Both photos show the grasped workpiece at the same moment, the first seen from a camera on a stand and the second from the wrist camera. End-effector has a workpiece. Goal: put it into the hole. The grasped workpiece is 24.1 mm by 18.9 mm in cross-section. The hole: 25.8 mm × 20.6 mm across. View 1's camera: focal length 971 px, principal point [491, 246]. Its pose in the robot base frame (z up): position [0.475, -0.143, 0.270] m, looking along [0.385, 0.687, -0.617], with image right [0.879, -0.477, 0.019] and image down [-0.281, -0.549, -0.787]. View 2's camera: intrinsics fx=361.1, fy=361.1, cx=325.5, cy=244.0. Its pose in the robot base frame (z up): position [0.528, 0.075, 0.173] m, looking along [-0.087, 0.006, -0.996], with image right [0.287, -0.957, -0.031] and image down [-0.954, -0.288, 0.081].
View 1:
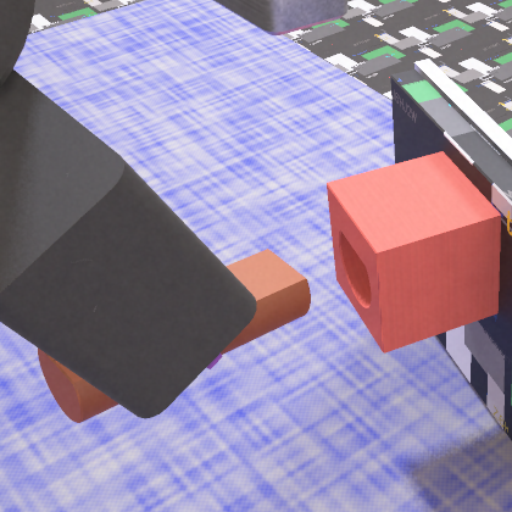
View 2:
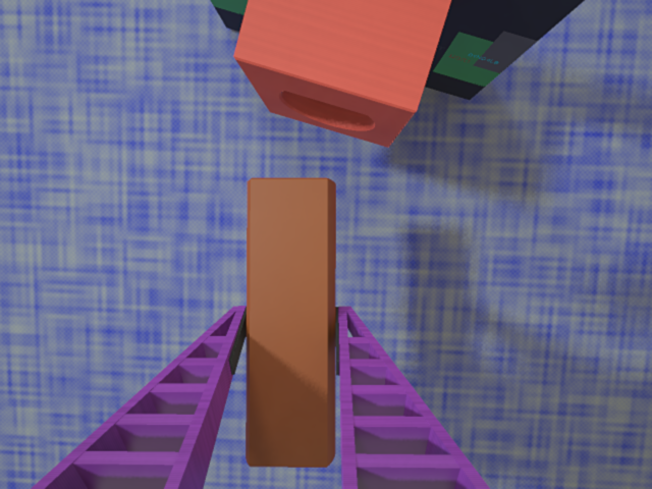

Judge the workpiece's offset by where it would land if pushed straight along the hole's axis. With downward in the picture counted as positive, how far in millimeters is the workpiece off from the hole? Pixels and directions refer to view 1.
-2 mm
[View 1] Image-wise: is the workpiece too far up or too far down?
Too far up
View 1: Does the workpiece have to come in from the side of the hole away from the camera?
Yes
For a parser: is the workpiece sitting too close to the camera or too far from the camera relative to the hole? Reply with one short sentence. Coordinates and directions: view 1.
It is too far from the camera.
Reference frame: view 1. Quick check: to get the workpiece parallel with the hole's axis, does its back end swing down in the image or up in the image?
Up
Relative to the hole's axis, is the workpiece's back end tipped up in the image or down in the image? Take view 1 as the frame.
Down
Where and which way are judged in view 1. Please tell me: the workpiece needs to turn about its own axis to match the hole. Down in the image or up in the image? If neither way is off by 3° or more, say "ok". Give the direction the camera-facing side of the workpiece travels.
ok
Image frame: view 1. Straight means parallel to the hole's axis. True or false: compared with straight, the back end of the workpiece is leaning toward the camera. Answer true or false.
true
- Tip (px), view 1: [288, 280]
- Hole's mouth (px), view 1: [354, 267]
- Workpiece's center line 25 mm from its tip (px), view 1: [218, 311]
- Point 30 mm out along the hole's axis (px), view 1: [262, 296]
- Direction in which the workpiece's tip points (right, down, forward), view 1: [0.70, -0.35, 0.63]
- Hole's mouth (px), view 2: [327, 112]
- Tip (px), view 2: [291, 182]
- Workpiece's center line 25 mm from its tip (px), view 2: [291, 274]
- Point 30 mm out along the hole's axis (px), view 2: [295, 219]
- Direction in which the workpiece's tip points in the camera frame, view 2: [0.00, -1.00, 0.02]
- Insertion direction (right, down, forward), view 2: [0.29, -0.95, -0.09]
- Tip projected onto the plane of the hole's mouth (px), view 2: [313, 108]
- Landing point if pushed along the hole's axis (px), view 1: [349, 261]
